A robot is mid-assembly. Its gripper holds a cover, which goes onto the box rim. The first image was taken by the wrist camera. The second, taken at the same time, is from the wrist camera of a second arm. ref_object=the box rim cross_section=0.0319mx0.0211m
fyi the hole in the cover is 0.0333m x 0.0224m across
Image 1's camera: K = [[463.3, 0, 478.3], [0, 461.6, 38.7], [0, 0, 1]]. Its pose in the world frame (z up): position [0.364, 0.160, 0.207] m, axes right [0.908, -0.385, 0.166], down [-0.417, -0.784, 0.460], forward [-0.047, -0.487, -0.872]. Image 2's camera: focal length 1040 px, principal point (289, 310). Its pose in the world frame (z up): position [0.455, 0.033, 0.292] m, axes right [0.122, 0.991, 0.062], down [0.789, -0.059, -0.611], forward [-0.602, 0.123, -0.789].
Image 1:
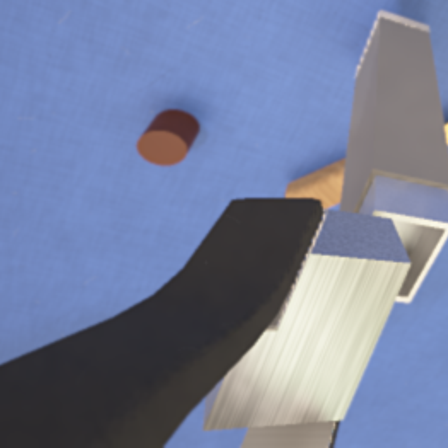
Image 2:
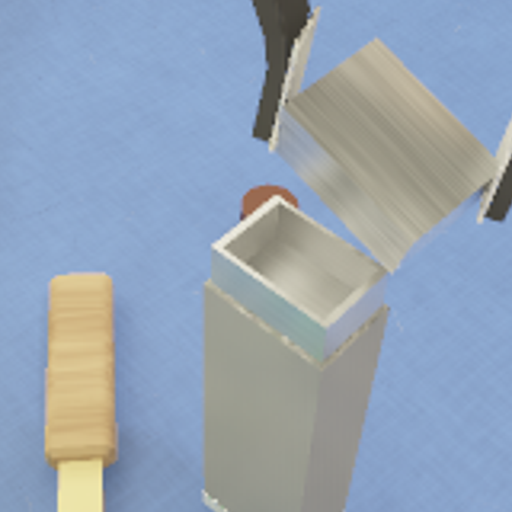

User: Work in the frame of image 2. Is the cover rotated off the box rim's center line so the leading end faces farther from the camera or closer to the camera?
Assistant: farther
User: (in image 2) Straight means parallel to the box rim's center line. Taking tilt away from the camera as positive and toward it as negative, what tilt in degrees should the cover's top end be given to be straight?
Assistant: +16.8°
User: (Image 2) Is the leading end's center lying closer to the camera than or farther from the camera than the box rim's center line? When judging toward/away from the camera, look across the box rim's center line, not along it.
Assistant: farther
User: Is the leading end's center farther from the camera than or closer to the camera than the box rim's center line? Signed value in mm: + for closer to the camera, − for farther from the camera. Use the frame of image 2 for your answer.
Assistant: -17.0
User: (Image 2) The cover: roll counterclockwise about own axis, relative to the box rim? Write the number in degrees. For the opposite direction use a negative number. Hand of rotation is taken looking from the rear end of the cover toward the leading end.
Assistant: -4.5
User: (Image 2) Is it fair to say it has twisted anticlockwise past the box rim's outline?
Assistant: No
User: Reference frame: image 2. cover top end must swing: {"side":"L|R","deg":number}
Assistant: {"side":"L","deg":8.6}
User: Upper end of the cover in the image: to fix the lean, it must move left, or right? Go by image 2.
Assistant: left
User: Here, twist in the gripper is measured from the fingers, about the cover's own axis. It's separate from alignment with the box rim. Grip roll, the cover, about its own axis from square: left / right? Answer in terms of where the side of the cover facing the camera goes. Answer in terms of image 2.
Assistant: left
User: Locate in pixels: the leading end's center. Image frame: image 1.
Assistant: (305, 283)
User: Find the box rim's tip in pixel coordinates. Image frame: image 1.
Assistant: (393, 259)
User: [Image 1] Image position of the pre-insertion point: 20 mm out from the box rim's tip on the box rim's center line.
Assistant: (393, 337)
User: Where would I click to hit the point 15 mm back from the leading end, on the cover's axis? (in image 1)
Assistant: (311, 337)
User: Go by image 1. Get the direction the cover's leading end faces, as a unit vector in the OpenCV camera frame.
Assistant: [-0.41, -0.25, 0.88]
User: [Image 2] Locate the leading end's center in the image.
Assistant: (374, 174)
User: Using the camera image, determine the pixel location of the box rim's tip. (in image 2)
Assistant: (300, 258)
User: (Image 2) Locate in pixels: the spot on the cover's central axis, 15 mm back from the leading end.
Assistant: (392, 140)
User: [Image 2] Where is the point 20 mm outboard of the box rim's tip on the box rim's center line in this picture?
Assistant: (307, 192)
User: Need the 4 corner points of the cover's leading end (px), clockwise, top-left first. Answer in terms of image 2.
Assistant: (269, 145), (358, 79), (477, 202), (391, 275)
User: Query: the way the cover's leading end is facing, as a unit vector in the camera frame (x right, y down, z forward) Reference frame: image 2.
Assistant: [-0.17, 0.34, 0.93]
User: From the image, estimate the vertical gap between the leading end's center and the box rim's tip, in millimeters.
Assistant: 10.9 mm
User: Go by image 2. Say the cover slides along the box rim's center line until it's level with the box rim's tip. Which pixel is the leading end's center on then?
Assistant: (368, 209)
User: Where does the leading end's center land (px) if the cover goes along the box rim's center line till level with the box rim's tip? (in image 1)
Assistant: (312, 243)
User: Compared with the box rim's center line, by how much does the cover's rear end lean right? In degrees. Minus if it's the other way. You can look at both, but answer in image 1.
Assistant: 12.9
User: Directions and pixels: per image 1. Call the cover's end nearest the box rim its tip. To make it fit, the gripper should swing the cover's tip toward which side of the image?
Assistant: Right
